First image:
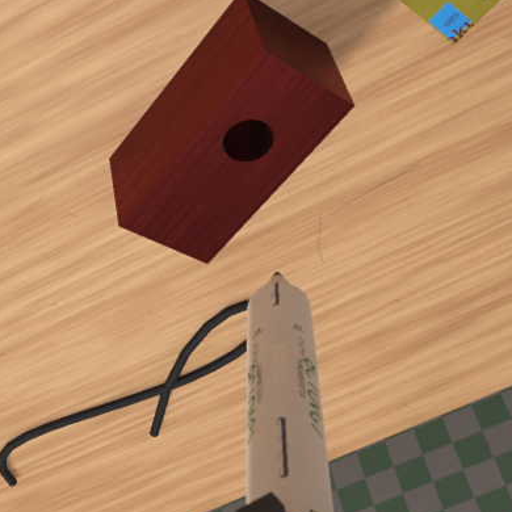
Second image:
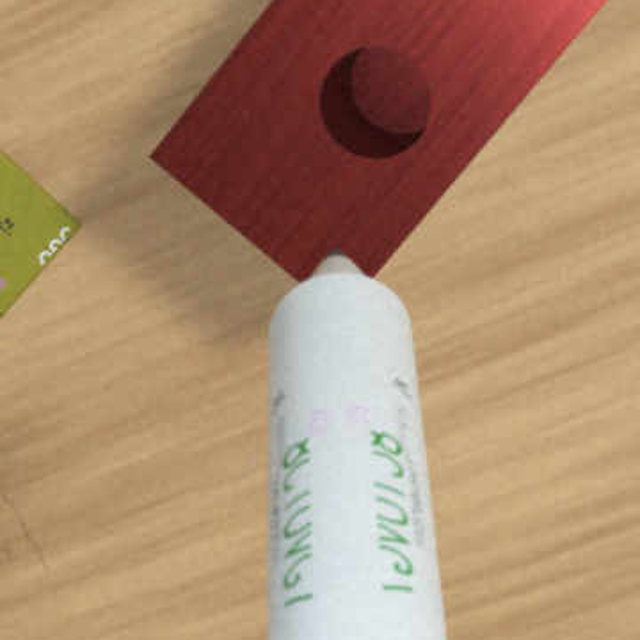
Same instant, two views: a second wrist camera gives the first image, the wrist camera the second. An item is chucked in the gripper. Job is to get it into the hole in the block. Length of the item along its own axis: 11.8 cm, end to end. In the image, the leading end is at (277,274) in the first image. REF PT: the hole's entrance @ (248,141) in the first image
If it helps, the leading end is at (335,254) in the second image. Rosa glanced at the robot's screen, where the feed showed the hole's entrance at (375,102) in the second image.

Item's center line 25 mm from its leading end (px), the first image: (279,320)
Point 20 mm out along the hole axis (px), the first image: (259,178)
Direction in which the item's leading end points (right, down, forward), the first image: [0.00, -0.48, 0.88]
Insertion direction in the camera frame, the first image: [-0.19, -0.71, 0.68]
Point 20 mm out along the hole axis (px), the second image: (356,117)
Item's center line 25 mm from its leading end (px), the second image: (341,357)
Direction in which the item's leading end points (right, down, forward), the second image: [0.00, -0.48, 0.88]
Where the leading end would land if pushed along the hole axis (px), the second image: (411,170)
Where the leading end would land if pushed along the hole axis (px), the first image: (231,117)

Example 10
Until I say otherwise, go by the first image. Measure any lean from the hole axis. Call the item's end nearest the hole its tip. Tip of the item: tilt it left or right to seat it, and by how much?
Left by 6°

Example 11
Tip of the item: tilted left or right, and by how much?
Right by 6°

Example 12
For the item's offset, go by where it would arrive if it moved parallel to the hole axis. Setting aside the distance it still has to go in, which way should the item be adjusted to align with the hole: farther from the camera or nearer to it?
Farther

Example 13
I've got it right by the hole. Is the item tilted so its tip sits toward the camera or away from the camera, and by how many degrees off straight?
Tip away from the camera, 20°

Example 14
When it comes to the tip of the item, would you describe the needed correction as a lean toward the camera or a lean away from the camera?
Toward

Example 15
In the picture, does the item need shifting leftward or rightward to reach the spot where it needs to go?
It needs shifting rightward.
